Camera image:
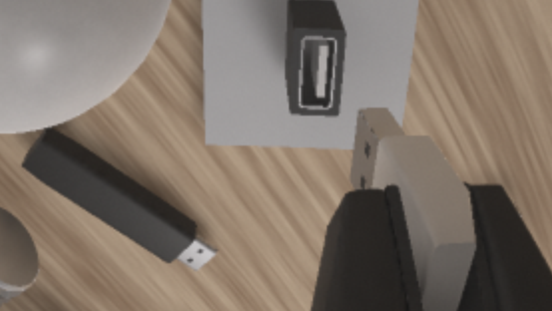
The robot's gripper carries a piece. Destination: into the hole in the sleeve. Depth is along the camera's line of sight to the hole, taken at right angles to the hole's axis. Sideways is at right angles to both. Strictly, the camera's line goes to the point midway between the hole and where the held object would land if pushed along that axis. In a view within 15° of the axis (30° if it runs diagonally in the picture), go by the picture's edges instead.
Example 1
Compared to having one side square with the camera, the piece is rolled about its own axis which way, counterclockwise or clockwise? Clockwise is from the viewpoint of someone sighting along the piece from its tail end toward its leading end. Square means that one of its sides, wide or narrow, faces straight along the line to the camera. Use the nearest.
Clockwise
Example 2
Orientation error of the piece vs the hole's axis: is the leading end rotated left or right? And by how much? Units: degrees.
Left, 9°
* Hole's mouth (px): (317, 73)
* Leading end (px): (368, 144)
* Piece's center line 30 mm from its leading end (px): (445, 285)
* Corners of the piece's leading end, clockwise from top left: (357, 107), (388, 106), (377, 178), (348, 180)
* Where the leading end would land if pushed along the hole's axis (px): (348, 76)
